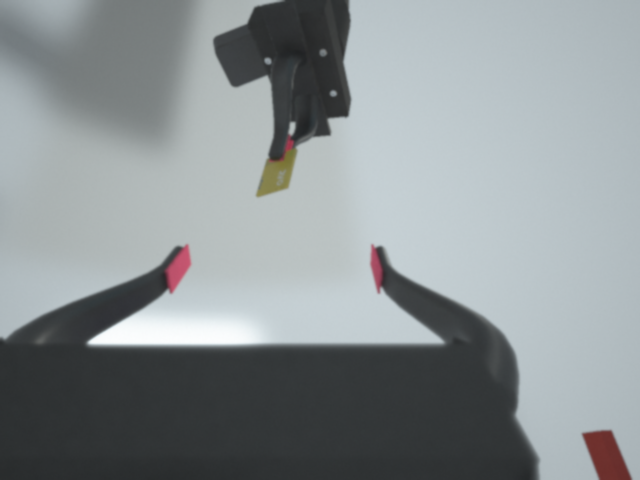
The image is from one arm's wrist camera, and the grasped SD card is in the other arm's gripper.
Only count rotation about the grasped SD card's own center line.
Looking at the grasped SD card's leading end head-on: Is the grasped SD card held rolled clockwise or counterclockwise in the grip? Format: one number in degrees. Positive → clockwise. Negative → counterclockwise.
-17
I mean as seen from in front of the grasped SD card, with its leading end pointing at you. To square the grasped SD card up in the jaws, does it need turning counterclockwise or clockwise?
clockwise
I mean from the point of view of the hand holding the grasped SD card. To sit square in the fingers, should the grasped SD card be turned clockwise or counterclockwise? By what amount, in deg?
counterclockwise, 17°
